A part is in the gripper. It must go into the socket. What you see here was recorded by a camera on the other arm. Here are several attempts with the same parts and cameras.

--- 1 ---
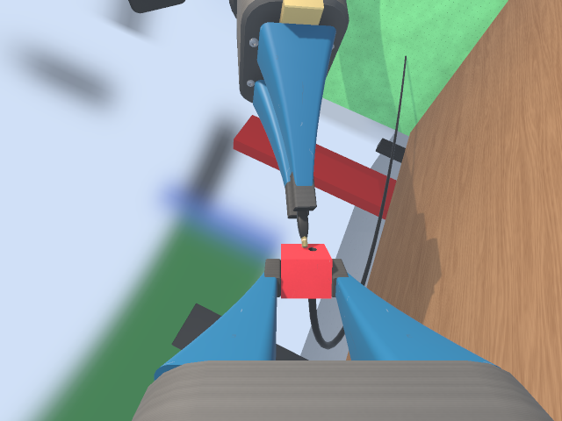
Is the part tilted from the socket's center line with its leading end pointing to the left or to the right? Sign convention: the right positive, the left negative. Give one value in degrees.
6
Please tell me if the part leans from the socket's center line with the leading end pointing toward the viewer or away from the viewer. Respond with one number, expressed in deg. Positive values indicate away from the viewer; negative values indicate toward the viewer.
-23
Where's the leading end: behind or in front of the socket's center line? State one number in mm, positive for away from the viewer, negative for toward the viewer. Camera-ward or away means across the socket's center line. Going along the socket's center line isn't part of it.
0
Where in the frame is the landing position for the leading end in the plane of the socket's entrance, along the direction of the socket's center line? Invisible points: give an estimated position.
[304, 249]

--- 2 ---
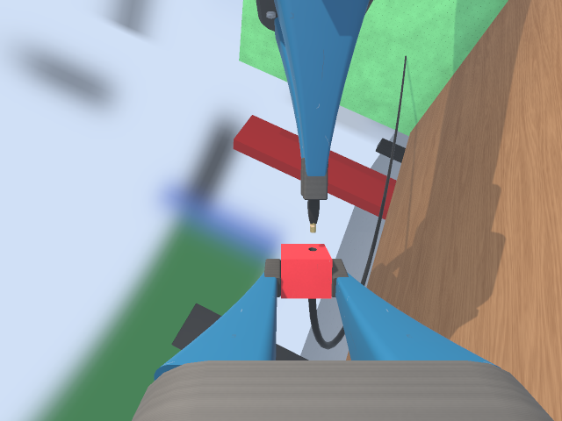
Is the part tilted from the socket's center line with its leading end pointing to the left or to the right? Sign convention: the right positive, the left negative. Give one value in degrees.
0
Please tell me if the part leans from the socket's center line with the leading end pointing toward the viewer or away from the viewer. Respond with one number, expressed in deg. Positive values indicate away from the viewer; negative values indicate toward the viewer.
0
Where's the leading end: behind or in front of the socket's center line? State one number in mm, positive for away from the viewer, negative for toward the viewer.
0
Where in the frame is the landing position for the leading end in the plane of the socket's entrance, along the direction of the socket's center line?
[312, 249]

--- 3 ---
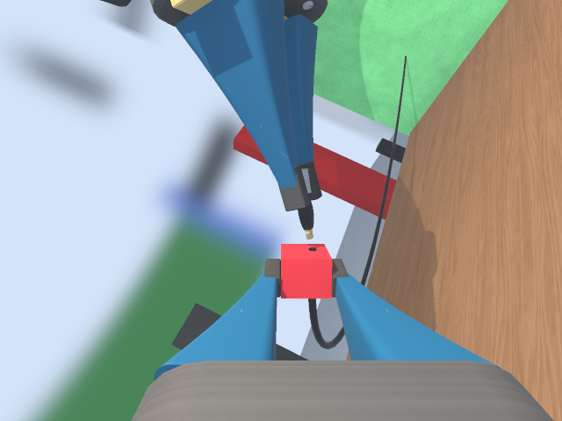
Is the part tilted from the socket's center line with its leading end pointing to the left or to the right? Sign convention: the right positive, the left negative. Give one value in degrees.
10
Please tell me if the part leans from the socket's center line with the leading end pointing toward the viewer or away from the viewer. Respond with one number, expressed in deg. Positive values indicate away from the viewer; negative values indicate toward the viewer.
-4
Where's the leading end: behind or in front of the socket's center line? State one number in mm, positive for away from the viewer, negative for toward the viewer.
-1
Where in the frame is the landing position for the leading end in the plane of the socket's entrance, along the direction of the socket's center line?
[309, 249]
